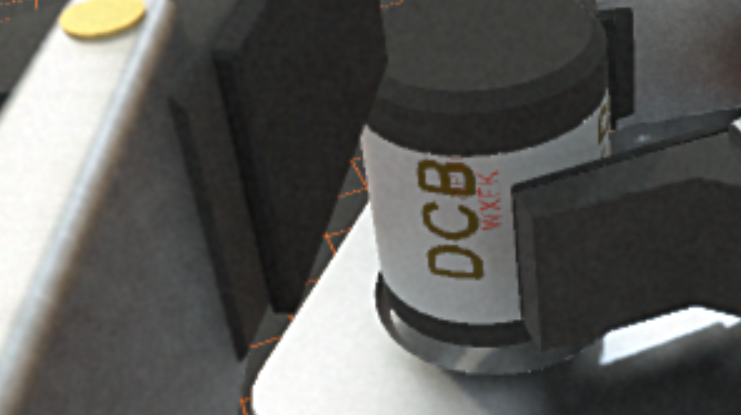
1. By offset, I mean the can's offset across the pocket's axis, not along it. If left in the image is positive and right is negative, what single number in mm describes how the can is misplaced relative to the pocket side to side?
+1 mm
